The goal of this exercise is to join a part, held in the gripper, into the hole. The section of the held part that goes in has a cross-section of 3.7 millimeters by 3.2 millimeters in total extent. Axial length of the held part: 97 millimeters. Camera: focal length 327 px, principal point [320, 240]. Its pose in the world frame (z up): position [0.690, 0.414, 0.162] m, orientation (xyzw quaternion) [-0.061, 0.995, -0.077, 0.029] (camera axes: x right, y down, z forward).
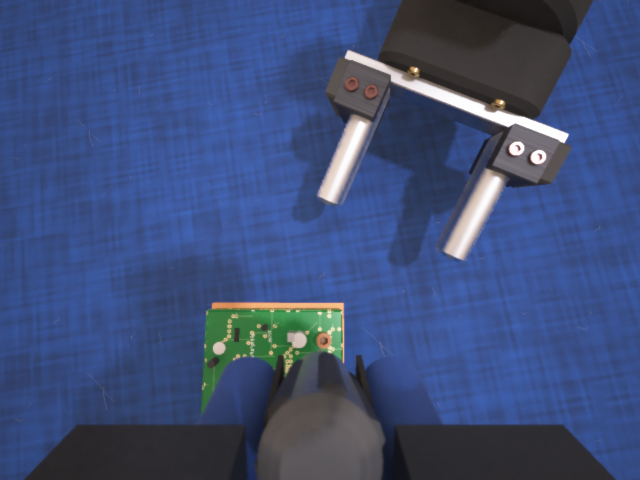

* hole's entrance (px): [323, 340]
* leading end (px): [320, 354]
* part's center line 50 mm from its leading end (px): [320, 380]
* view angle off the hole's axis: 9 deg
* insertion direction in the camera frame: [-0.04, 0.16, 0.99]

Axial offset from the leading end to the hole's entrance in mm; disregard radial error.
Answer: Unclear from nearly end-on: roughly 20 to 37 mm. A look from the side would help.
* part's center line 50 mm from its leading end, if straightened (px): [328, 391]
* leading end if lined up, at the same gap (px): [327, 349]
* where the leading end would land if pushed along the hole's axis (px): [317, 344]

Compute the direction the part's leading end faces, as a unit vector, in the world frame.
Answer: [0.04, 0.06, -1.00]

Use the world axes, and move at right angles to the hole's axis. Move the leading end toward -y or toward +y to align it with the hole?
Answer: -y

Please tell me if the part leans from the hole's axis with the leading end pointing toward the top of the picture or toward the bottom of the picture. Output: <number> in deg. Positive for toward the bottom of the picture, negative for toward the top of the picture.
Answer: 3

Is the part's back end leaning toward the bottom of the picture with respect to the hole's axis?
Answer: no

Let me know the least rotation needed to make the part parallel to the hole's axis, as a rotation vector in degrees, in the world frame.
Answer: [-3, -3, 0]

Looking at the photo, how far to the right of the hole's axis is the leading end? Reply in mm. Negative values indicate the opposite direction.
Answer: -2.8

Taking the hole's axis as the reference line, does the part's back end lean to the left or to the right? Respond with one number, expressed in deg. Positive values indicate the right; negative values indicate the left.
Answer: -2

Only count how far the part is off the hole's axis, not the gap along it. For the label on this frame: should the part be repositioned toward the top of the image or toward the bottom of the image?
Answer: Top

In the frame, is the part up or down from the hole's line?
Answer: It's down from the line in the frame.

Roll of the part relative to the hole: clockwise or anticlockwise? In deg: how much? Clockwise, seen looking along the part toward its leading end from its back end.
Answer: Unclear from this view: probably between 31 deg clockwise and 0 deg. A closer look or another angle would help.

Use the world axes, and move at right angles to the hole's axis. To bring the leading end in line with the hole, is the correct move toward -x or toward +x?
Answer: -x
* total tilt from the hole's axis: 4 deg
